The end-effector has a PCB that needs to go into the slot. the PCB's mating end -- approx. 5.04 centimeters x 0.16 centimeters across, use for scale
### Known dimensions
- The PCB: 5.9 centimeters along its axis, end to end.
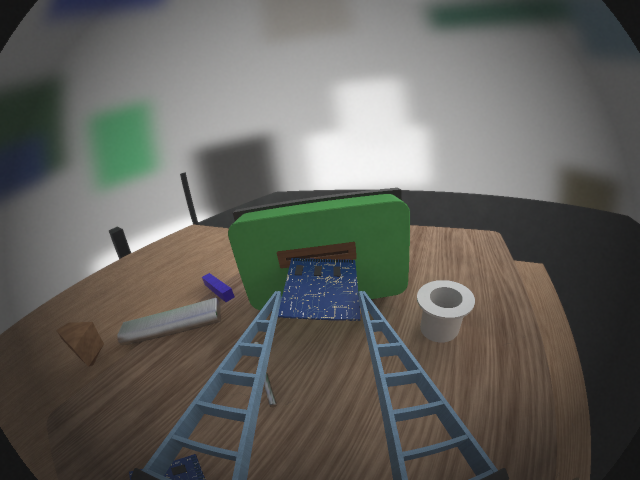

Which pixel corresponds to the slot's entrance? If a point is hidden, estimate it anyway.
[316, 255]

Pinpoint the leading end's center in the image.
[323, 259]

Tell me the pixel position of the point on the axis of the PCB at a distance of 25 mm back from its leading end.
[321, 281]

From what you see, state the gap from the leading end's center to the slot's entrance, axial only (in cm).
0.52

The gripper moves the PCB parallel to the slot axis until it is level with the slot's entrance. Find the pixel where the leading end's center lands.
[323, 256]

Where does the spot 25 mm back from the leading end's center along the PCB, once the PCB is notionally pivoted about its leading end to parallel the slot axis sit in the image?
[323, 276]

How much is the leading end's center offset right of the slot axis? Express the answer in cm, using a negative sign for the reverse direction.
0.52

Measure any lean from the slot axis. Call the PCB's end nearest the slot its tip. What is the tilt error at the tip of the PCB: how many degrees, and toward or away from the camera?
11° toward the camera

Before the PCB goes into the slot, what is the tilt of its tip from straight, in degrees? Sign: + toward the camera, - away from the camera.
+11°

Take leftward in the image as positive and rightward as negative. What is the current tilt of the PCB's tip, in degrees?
-3°

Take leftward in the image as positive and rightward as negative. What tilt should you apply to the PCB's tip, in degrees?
3°

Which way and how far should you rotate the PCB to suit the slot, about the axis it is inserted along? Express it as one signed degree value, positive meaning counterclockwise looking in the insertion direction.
+8°

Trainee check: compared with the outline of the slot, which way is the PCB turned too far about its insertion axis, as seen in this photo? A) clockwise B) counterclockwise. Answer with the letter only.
A
